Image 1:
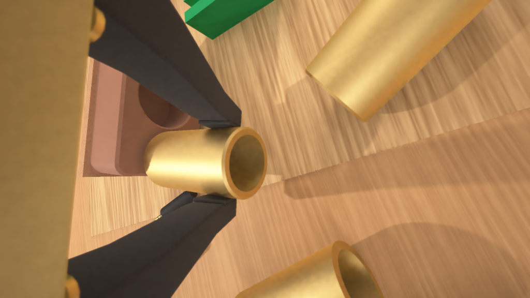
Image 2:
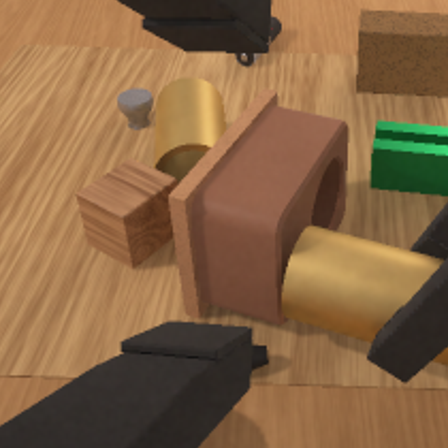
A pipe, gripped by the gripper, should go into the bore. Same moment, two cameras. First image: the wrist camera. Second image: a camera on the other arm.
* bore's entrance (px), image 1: (168, 98)
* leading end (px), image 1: (170, 159)
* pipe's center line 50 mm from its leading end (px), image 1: (228, 162)
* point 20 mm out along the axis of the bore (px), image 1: (188, 94)
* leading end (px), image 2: (300, 271)
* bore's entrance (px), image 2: (328, 202)
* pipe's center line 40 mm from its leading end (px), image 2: (400, 299)
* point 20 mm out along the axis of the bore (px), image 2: (372, 213)
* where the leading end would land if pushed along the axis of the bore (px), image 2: (291, 268)
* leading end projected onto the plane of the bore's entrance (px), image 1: (167, 159)
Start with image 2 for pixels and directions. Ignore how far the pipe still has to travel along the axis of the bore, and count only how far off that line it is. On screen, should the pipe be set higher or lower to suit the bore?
higher
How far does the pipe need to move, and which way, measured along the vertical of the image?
29.6 mm toward the top
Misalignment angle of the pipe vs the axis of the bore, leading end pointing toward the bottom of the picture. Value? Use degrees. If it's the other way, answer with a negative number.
0.0
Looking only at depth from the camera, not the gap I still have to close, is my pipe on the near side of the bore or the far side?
It's on the near side.
